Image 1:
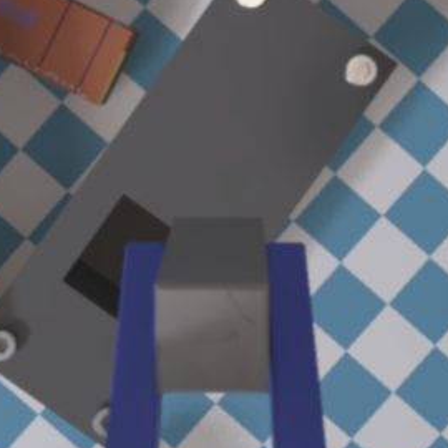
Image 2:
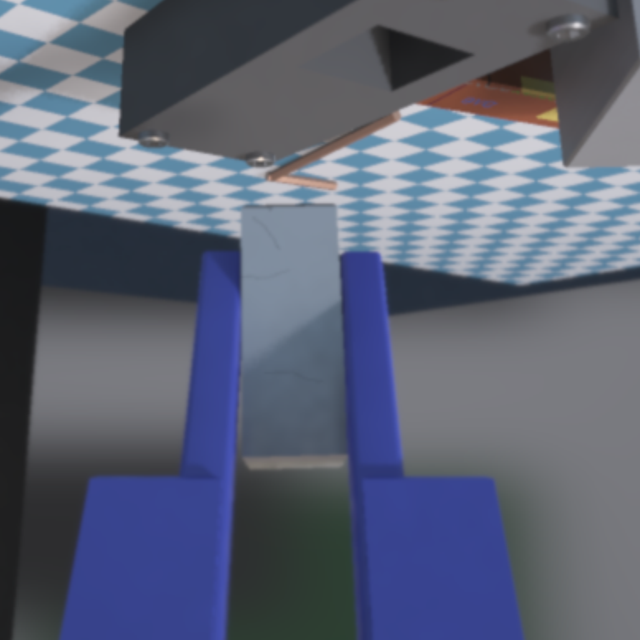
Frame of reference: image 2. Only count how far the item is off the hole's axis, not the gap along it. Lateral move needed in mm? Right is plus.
17 mm
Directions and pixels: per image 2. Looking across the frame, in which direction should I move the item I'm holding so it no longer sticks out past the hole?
To the right.
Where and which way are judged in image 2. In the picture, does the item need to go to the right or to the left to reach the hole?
It needs to go to the right.
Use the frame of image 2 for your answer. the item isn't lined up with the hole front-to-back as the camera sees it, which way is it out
back, away from the camera
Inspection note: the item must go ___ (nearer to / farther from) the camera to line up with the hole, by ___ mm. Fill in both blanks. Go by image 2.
Nearer to, 6 mm
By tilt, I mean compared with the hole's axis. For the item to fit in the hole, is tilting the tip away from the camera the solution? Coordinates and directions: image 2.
No
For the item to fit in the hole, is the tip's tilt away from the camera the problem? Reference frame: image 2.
Yes
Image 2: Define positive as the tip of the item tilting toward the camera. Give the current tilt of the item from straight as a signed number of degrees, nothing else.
-4.3
